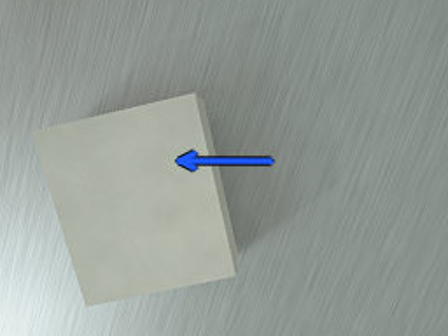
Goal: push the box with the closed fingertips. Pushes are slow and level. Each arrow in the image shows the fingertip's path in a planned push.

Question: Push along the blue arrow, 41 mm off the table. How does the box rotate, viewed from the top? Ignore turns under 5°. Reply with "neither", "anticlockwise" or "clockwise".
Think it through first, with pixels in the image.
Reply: The push goes from (270, 161) to (179, 160).
In the image, it goes mostly left.
The center of mass is at (146, 200).
The push's line passes above the center of mass.
Pushing left, above the center of mass, turns it counterclockwise.
Answer: anticlockwise
